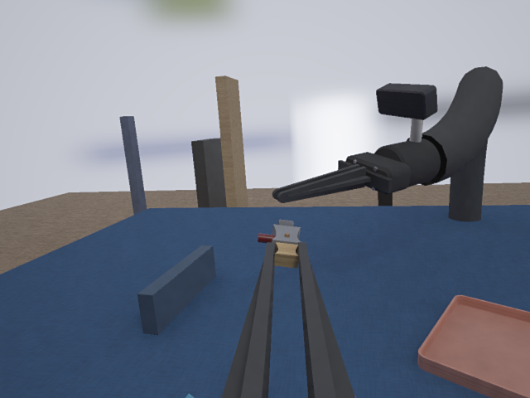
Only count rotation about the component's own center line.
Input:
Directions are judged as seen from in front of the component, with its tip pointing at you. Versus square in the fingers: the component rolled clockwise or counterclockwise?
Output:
counterclockwise

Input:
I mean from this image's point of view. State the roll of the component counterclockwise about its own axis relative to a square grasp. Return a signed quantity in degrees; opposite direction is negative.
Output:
-8
